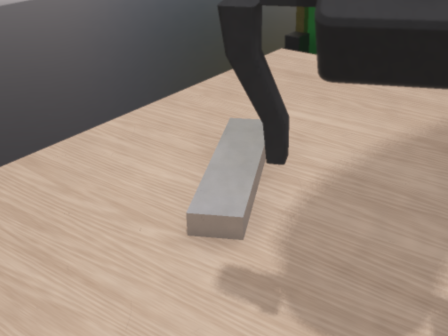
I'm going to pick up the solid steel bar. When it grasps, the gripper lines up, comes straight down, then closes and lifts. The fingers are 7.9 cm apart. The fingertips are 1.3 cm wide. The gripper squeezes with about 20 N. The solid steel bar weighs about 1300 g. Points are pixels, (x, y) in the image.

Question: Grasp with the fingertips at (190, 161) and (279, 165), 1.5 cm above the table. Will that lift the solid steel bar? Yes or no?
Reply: Yes
